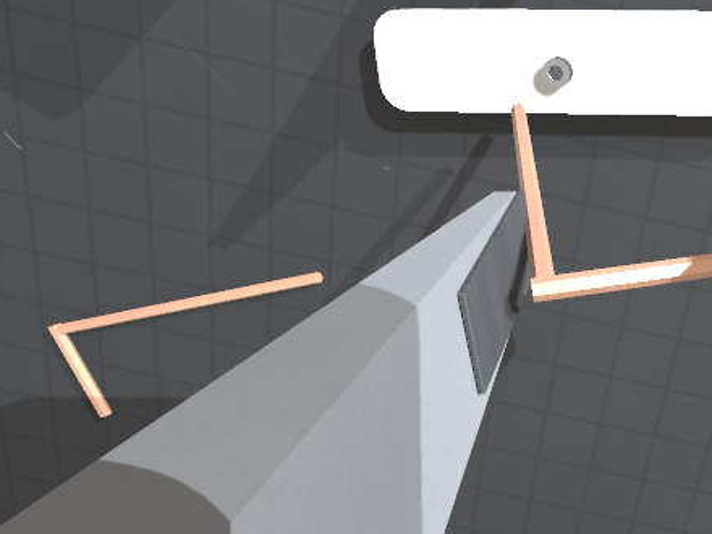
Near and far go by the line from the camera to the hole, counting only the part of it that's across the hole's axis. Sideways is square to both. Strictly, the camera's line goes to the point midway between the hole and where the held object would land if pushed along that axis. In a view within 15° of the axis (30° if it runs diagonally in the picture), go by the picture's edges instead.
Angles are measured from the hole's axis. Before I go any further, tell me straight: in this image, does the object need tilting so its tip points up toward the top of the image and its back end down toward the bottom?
No
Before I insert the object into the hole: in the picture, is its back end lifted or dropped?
Dropped
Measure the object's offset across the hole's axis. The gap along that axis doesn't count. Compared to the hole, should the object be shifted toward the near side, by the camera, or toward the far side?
Toward the near side, 12.1 mm.
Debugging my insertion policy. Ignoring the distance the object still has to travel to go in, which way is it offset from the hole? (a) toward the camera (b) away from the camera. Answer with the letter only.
b
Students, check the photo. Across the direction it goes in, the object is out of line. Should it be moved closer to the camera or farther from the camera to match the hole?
Closer
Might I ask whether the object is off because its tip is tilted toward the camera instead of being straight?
No
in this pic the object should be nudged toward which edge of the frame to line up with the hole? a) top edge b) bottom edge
a
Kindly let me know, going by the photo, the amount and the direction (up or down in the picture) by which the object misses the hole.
Down, 2.5 mm
